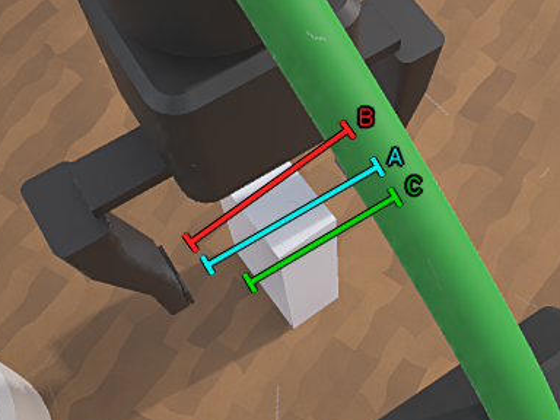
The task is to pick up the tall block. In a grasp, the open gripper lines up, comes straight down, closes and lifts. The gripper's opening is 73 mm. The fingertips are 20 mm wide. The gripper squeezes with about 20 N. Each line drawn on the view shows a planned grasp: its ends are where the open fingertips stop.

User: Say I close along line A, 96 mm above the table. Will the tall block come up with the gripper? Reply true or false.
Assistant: false
